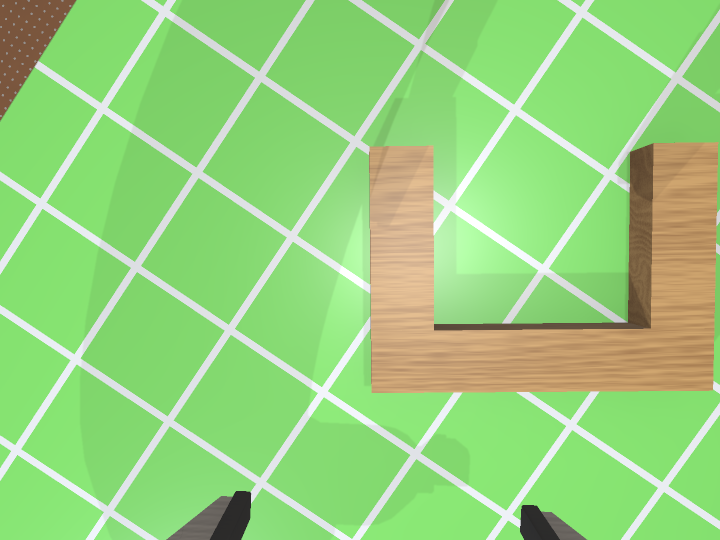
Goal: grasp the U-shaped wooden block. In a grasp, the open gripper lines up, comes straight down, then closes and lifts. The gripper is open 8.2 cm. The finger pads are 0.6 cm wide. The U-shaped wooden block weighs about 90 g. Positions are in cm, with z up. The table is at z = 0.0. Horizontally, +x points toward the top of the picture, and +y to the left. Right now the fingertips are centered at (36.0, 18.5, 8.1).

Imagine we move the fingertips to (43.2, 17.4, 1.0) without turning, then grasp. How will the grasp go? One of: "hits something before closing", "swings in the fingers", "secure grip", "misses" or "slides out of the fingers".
secure grip
